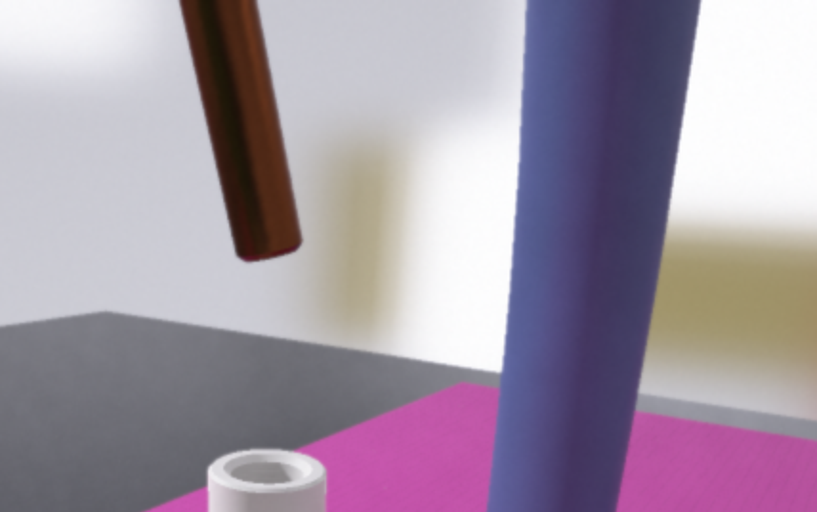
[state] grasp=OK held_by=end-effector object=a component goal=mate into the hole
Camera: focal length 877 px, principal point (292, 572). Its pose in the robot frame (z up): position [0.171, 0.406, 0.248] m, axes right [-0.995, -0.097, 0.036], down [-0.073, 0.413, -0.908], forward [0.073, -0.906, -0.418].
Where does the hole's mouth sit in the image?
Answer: (267, 467)
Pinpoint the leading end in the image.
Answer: (271, 255)
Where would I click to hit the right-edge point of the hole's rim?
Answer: (304, 468)
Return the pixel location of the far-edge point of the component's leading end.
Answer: (271, 252)
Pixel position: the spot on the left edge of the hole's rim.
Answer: (230, 467)
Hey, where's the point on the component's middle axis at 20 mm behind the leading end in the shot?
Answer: (230, 60)
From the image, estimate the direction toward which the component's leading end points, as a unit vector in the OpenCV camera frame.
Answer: [0.20, 0.87, 0.44]
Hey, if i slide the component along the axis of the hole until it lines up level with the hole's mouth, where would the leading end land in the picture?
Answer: (268, 452)
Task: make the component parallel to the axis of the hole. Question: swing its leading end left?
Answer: yes
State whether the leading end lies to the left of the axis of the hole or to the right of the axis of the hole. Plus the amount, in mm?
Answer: right, 0.1 mm
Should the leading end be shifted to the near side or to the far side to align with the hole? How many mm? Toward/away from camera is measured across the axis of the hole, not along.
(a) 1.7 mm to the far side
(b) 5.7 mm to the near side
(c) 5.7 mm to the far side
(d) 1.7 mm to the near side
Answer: b
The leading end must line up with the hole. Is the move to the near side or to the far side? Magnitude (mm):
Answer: near side, 5.7 mm
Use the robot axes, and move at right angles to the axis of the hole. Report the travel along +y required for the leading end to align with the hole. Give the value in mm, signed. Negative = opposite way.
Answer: +5.7
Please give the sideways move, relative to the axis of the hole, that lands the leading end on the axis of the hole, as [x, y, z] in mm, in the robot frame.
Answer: [-0.6, 5.7, -0.2]
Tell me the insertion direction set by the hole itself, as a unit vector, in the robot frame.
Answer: [-0.01, -0.04, -1.00]
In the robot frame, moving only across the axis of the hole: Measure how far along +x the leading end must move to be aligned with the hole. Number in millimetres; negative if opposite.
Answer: -0.6
